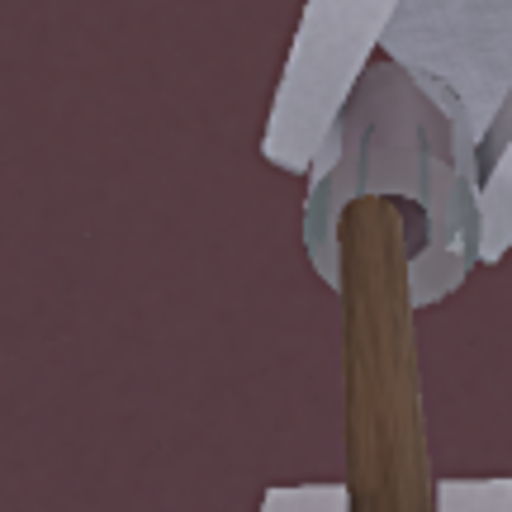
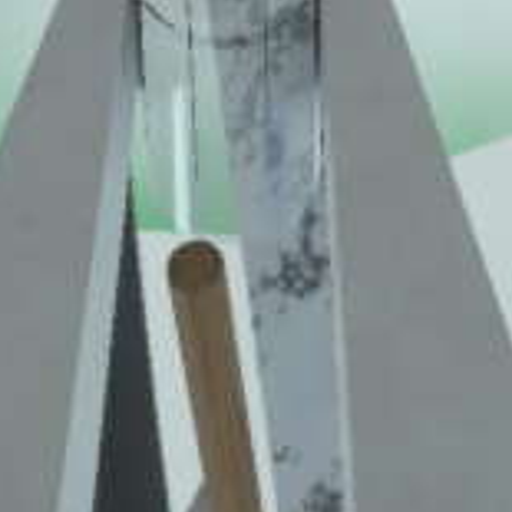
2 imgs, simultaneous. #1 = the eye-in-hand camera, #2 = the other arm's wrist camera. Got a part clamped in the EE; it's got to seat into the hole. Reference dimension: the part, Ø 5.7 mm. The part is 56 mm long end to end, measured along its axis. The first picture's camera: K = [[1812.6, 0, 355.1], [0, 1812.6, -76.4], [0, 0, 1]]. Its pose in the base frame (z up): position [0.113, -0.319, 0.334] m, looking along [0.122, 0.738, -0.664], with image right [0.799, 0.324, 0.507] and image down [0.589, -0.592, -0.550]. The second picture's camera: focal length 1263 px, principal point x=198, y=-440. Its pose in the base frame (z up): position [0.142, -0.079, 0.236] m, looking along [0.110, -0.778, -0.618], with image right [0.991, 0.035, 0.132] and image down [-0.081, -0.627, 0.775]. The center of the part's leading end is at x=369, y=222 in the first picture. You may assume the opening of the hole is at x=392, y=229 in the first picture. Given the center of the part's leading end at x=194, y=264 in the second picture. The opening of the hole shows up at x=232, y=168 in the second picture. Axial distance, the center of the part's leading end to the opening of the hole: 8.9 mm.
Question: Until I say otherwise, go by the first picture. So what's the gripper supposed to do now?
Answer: Tilt the part's back end 3° left and 4° towards the camera, pivoting on its tip. Move the part 2 mm right and 4 mm away from the camera. Then push it straight in.
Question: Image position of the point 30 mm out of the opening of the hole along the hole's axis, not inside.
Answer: x=388, y=385
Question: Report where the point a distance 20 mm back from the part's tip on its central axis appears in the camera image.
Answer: x=378, y=341
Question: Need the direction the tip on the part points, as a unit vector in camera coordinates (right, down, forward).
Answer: [-0.03, -0.30, 0.95]
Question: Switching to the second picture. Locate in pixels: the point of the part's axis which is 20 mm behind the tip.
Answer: x=217, y=399
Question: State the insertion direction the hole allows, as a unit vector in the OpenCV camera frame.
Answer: [-0.04, -0.93, -0.37]
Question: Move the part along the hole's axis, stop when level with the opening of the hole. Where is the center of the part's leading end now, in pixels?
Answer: x=191, y=195
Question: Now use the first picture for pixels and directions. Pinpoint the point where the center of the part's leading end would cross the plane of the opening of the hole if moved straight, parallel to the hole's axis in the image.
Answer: x=371, y=184
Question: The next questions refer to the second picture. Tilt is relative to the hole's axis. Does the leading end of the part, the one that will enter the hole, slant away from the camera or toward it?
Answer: toward
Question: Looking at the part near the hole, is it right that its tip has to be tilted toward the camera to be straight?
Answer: No
